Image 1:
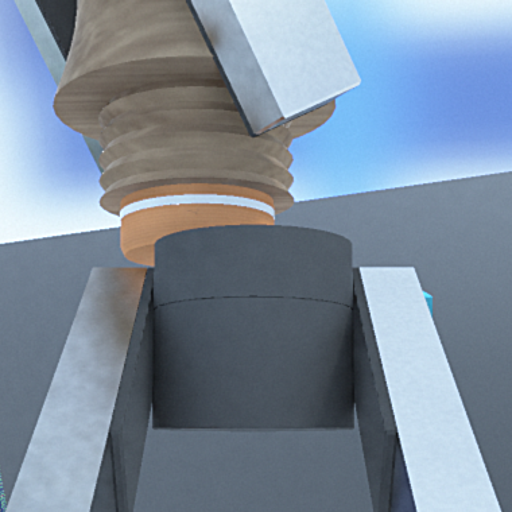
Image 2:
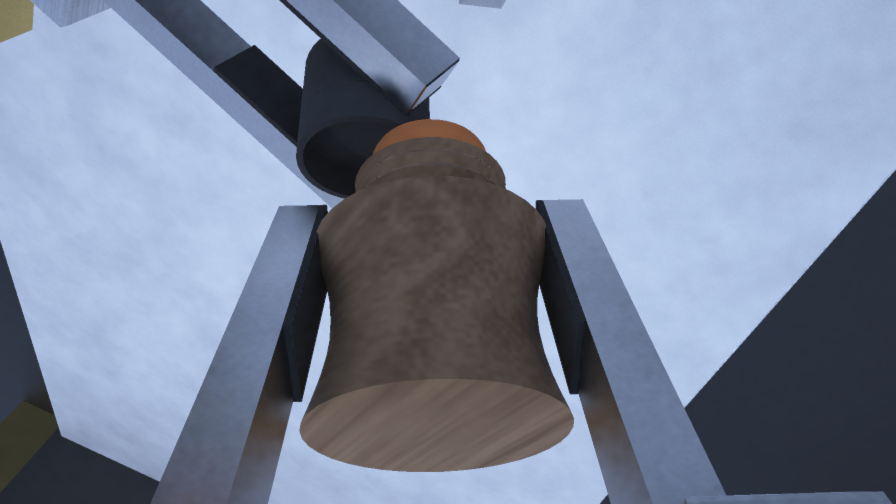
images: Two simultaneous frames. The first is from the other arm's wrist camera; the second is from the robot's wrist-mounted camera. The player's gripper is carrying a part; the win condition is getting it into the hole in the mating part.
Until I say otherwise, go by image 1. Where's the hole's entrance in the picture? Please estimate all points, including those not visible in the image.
(253, 247)
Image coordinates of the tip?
(198, 255)
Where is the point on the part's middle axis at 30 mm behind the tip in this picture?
(194, 53)
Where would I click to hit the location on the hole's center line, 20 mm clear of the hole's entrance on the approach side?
(253, 100)
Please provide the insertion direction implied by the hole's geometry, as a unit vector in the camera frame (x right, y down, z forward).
[0.00, 0.99, -0.11]
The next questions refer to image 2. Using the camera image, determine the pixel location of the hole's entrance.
(364, 161)
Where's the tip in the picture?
(429, 157)
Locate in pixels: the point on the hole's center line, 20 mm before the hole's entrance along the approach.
(360, 249)
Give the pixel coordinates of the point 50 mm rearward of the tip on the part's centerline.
(436, 406)
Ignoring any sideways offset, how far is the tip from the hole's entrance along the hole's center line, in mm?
1 mm
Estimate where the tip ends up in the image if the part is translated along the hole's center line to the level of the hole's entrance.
(429, 153)
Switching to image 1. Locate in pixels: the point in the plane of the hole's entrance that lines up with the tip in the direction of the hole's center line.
(198, 262)
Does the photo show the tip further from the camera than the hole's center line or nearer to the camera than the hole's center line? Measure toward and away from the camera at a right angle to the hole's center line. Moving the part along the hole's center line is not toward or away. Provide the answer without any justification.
Further
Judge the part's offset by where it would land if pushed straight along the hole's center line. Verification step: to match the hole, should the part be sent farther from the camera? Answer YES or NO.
NO
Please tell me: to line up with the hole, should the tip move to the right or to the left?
Right
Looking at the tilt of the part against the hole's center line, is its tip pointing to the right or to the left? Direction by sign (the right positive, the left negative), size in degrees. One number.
1
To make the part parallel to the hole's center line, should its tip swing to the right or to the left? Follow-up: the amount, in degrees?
Left, 1°
